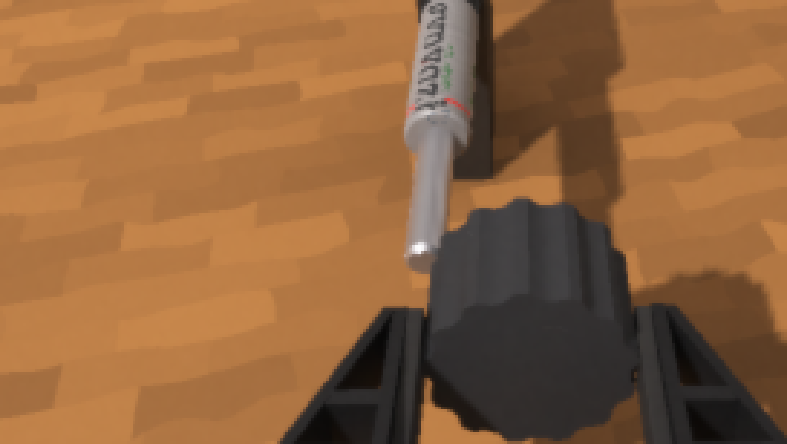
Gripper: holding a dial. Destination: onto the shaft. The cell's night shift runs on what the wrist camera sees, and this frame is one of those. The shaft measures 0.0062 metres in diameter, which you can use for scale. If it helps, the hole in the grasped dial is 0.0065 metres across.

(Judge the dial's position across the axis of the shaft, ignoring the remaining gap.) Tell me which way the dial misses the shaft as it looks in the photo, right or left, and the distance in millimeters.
Right, 15.4 millimeters

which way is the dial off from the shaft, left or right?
right

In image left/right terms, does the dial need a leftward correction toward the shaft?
Yes

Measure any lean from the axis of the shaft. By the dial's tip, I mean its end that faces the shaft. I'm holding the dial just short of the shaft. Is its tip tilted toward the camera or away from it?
Away from the camera.

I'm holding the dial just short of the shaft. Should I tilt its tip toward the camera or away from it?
Toward the camera.

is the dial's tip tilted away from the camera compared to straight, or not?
yes
